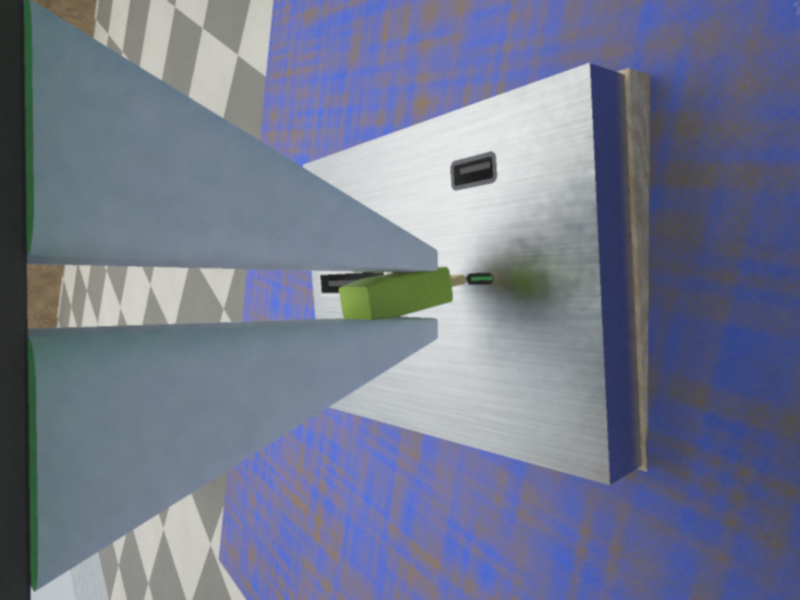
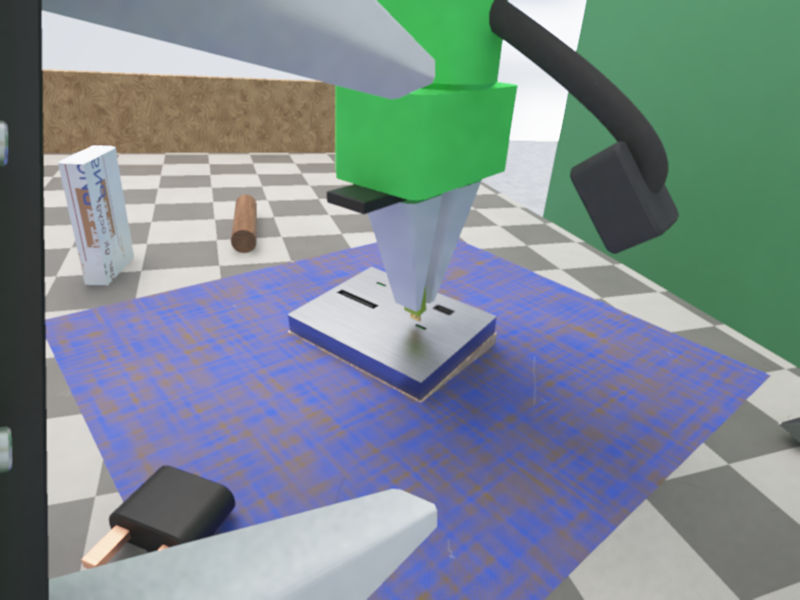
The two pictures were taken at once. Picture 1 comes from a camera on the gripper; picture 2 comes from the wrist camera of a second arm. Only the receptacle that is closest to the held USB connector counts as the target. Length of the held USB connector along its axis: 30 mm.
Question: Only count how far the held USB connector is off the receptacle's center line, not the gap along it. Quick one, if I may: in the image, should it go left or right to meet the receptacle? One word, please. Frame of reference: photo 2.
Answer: right
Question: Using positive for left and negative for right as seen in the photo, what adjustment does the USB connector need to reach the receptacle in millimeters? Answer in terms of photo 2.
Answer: -3.5 mm
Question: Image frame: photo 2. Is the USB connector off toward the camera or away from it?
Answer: away
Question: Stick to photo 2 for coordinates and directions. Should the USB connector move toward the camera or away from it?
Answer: toward
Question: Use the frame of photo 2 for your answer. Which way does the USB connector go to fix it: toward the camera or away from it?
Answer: Toward the camera, 2.8 mm.
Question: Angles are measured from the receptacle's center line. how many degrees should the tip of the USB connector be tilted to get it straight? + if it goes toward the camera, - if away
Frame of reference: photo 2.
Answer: +4°
